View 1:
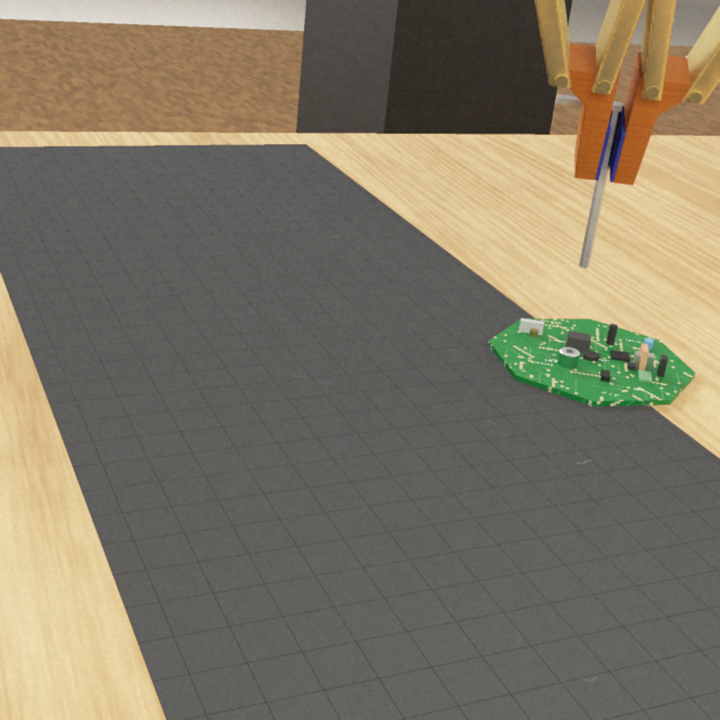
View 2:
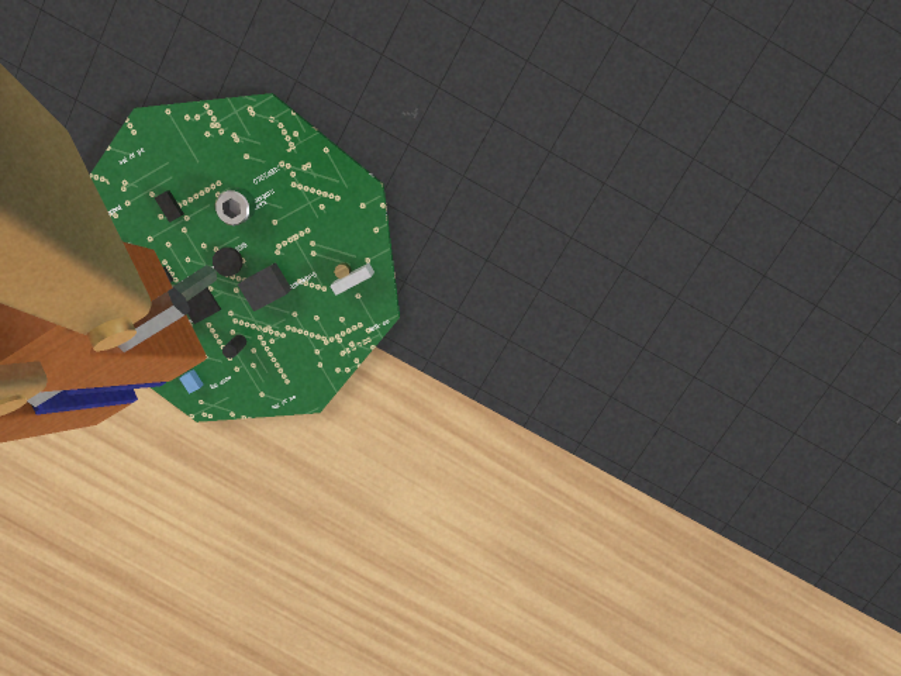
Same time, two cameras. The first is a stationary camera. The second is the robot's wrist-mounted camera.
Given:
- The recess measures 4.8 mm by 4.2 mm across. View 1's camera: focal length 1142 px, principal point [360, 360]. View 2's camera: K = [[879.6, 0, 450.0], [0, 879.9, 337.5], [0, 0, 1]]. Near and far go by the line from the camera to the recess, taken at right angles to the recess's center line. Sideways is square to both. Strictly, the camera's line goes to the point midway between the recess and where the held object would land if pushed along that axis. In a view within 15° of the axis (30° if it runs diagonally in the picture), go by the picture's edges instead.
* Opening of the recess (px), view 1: [570, 351]
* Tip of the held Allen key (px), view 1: [583, 266]
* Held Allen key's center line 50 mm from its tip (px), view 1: [608, 143]
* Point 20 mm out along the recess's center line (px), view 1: [579, 305]
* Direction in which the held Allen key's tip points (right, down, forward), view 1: [-0.11, 0.90, 0.42]
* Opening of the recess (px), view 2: [231, 208]
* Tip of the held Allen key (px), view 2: [208, 274]
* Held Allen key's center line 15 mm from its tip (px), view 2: [180, 293]
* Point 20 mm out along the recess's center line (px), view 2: [202, 222]
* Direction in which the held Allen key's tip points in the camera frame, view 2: [0.07, -0.29, 0.95]
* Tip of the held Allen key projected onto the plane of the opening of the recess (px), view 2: [254, 244]
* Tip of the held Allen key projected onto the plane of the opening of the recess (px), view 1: [569, 341]
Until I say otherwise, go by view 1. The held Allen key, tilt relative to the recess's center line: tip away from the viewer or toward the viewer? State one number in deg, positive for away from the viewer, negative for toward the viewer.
0
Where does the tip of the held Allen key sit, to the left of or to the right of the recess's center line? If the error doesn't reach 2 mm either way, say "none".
none
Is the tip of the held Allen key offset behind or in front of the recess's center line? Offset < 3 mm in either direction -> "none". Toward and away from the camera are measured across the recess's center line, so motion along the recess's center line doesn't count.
Behind
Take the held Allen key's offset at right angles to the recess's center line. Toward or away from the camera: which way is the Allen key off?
Away from the camera
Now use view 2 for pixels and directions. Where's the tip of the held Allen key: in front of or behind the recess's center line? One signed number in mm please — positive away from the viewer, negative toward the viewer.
-0.2
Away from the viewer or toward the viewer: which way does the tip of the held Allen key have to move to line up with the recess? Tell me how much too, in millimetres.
Away, 0.2 mm
